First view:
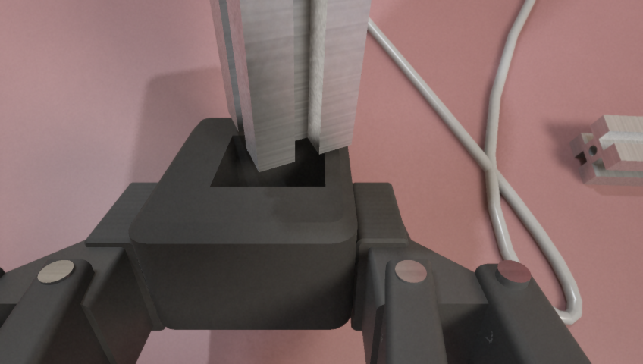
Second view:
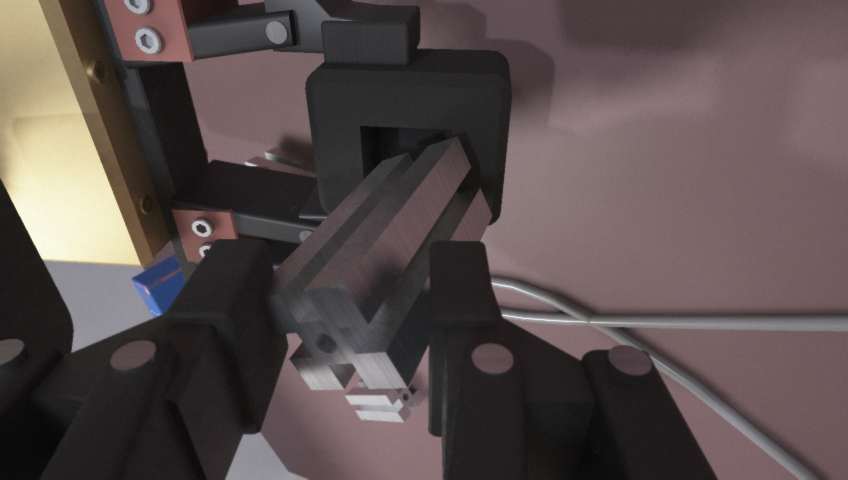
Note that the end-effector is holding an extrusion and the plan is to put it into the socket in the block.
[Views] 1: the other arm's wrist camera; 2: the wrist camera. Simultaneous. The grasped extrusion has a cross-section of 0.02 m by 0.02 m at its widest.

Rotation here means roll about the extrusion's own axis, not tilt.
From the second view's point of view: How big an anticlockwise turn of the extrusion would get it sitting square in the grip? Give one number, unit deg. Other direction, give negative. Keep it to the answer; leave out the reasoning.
-27

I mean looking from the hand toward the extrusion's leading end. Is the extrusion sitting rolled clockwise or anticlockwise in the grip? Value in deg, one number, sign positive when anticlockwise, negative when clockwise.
27

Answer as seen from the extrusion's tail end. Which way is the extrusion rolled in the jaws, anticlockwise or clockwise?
anticlockwise
